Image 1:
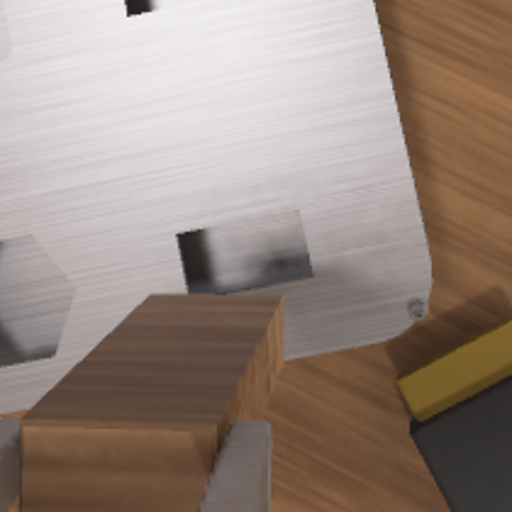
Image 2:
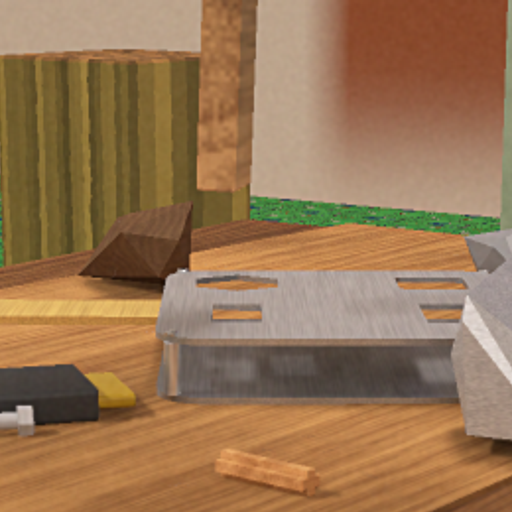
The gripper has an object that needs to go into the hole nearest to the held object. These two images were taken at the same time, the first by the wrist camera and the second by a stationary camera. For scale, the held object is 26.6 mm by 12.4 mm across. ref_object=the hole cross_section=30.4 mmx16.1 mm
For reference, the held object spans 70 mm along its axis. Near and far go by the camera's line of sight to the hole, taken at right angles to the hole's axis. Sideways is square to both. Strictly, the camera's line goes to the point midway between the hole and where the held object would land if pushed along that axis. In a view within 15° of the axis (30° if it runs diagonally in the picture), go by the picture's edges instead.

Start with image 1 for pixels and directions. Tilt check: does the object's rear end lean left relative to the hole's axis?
yes
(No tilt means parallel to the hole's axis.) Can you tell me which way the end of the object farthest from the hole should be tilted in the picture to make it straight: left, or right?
Right
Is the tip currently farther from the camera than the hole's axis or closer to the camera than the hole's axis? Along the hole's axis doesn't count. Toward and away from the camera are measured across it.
farther
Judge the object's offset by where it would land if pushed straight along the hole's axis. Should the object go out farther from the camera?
No
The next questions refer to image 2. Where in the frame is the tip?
(224, 187)
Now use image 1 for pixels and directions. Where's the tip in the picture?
(217, 325)
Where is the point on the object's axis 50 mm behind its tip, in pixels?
(154, 417)
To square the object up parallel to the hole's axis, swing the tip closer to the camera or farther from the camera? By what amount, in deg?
closer, 1°
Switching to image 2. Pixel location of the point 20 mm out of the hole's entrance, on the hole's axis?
(236, 251)
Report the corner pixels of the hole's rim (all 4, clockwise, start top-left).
(212, 304), (261, 304), (262, 321), (211, 321)
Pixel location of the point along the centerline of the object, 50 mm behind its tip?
(229, 27)
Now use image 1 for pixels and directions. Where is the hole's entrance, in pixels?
(244, 255)
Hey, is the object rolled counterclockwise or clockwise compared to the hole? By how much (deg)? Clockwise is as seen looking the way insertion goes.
clockwise, 11°
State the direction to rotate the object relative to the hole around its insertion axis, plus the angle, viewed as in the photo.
counterclockwise, 11°
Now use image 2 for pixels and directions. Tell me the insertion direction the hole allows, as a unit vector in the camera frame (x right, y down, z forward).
[-0.01, 0.96, 0.27]
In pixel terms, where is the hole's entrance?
(237, 312)
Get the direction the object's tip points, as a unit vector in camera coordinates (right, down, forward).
[-0.05, 0.97, 0.25]
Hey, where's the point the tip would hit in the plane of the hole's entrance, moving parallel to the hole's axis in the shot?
(225, 312)
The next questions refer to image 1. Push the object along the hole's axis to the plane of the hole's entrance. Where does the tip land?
(246, 272)
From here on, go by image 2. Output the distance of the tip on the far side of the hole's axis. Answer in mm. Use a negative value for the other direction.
0.4
